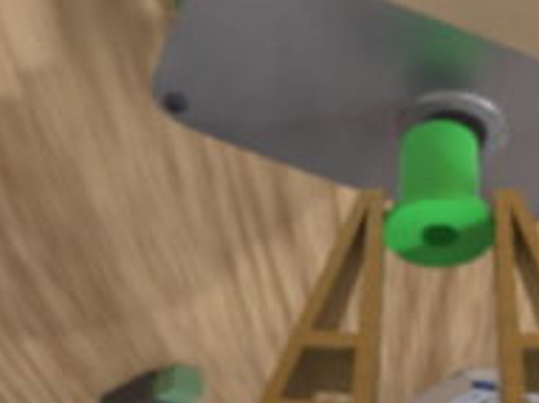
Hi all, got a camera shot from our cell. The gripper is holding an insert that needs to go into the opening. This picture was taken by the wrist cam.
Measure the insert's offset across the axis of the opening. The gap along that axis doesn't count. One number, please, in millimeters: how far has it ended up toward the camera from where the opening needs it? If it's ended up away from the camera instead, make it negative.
+3.8 mm

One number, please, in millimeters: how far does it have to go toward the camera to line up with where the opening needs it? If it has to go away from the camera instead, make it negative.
-3.8 mm

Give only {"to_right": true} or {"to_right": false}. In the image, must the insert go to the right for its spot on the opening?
{"to_right": true}
